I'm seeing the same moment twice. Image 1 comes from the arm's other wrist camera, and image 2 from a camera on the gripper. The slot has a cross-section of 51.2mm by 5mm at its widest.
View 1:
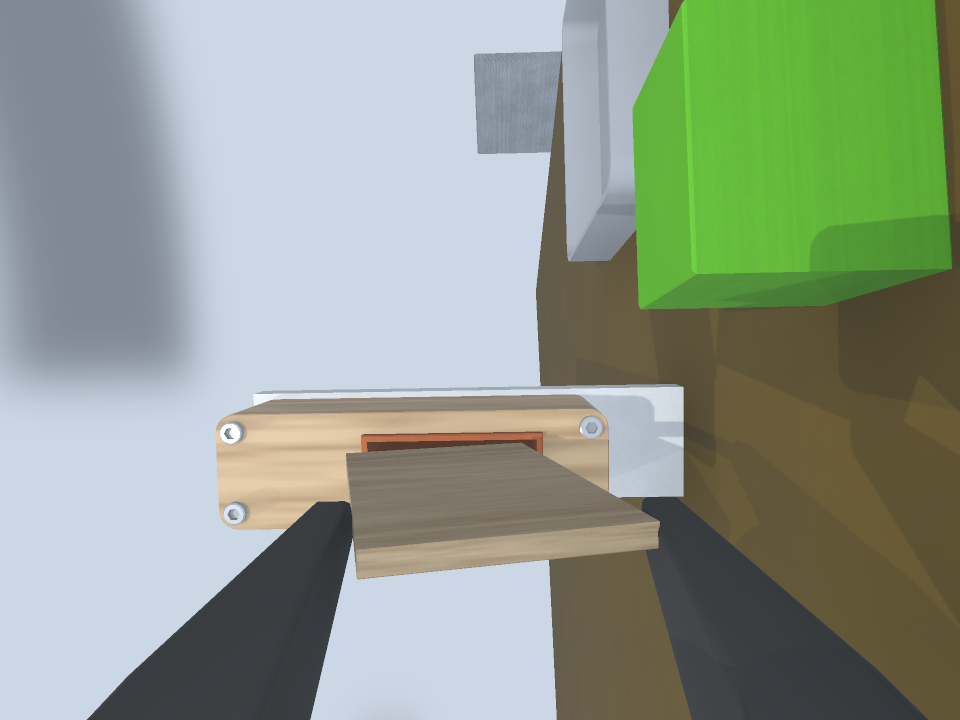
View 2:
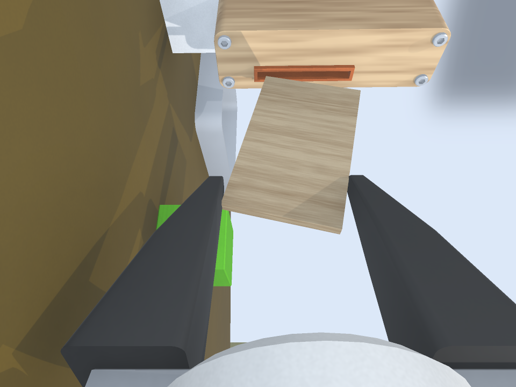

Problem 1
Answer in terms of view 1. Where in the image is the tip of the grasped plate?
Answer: (436, 455)
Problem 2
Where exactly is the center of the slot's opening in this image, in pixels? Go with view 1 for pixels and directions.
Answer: (451, 448)
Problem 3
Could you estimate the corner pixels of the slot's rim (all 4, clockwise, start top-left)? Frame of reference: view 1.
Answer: (367, 442), (536, 439), (537, 455), (367, 458)
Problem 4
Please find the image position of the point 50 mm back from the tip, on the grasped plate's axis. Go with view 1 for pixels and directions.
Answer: (473, 498)
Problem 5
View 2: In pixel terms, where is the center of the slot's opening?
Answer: (303, 75)
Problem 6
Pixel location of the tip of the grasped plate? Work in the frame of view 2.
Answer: (312, 86)
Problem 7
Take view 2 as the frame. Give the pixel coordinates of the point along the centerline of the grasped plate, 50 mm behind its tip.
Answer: (294, 157)
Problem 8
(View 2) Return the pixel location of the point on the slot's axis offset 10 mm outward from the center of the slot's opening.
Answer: (304, 87)
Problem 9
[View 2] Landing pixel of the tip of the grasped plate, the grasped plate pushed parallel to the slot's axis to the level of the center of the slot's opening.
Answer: (310, 75)
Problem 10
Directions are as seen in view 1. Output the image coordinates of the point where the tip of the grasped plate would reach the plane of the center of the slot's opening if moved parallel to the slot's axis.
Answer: (439, 449)
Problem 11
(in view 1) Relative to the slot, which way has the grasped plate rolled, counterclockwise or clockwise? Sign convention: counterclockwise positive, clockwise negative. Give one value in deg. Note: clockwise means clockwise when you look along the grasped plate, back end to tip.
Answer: 0
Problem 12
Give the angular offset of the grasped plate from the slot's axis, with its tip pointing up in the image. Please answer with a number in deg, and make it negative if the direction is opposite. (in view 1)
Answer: -1
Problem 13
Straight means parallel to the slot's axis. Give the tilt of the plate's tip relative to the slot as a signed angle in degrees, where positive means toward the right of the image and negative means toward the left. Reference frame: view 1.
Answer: -14°
